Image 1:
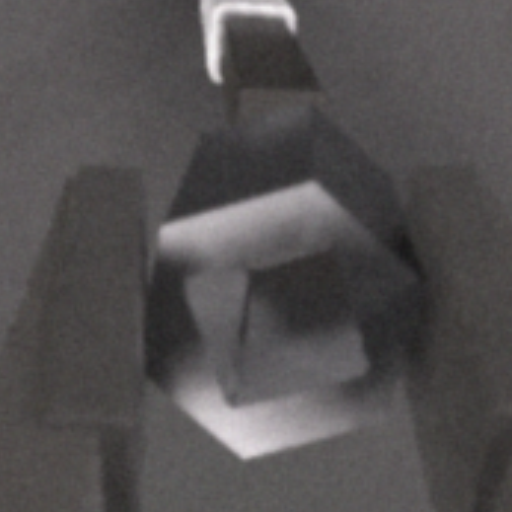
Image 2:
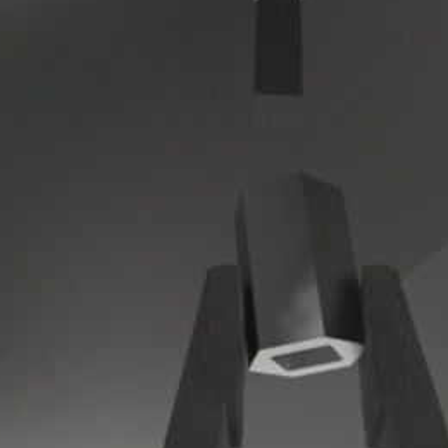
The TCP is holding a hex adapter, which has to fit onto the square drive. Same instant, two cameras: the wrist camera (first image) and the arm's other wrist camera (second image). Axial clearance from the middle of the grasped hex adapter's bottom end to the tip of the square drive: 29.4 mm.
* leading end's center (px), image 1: [284, 207]
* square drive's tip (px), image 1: [280, 132]
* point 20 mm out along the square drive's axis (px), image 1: [295, 178]
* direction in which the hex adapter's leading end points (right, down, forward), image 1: [0.11, -0.18, 0.98]
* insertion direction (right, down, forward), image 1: [0.00, -0.27, 0.96]
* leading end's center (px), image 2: [286, 202]
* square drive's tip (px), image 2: [277, 112]
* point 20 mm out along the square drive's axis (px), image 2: [276, 172]
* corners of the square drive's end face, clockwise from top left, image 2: [253, 93], [304, 96], [299, 129], [251, 127]
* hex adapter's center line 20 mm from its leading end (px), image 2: [297, 281]
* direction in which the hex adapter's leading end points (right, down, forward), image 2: [-0.11, -0.93, 0.34]
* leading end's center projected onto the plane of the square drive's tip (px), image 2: [286, 111]
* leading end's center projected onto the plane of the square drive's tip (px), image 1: [264, 135]
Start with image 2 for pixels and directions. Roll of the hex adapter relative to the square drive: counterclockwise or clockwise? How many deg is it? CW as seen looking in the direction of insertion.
22° counterclockwise
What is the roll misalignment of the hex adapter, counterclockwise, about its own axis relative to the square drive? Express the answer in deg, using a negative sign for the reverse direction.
+22
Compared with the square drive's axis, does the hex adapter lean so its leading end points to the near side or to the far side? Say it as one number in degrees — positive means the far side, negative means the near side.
-5
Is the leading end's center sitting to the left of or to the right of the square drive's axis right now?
right
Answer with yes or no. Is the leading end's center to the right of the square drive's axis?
yes
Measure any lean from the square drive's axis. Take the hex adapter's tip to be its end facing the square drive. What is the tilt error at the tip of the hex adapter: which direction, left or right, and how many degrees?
Left, 6°
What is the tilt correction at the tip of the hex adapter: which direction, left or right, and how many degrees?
Right, 6°
